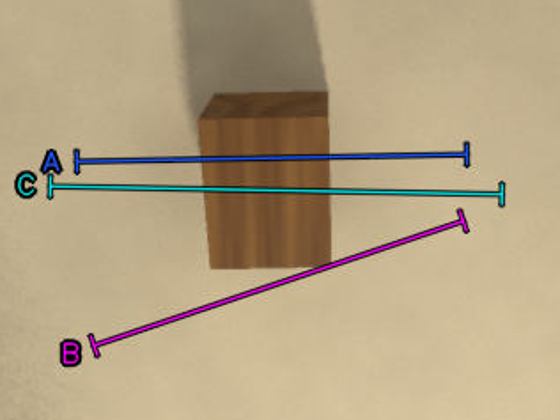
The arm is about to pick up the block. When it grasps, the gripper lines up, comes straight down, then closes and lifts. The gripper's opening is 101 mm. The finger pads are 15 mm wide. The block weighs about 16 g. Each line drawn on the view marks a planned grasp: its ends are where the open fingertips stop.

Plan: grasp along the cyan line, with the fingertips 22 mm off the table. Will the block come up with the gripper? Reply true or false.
true
